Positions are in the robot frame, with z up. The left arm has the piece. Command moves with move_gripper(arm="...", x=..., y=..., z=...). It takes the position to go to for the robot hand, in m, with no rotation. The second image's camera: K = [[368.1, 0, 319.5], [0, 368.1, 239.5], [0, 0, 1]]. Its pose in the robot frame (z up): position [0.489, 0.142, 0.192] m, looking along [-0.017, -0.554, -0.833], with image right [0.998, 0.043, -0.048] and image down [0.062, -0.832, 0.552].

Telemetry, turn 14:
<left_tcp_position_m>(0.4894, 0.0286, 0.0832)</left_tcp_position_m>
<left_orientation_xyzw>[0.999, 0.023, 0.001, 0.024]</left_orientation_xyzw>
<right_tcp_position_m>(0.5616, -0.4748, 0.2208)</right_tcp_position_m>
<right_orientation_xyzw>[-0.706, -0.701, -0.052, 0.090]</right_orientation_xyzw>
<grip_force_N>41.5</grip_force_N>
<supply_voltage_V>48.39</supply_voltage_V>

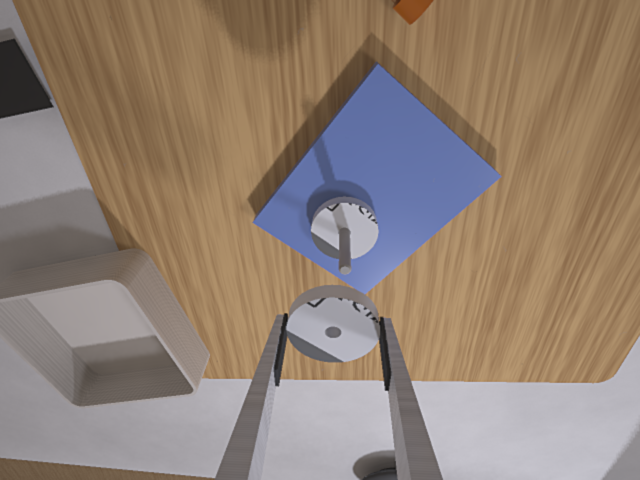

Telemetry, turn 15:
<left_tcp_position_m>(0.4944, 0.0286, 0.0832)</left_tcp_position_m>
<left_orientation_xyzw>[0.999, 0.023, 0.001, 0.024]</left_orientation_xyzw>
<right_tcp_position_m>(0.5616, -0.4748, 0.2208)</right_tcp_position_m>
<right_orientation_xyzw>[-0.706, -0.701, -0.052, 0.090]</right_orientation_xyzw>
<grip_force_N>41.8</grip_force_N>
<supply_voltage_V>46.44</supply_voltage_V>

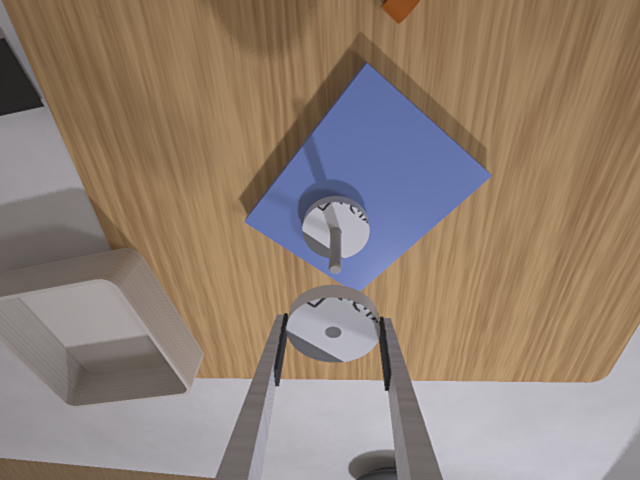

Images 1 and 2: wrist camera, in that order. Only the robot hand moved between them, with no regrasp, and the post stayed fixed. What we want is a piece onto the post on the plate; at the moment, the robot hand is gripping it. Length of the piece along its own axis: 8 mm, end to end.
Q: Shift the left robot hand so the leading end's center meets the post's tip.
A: move_gripper(arm="left", x=0.4944, y=0.0311, z=0.0530)
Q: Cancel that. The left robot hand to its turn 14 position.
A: move_gripper(arm="left", x=0.4894, y=0.0286, z=0.0832)
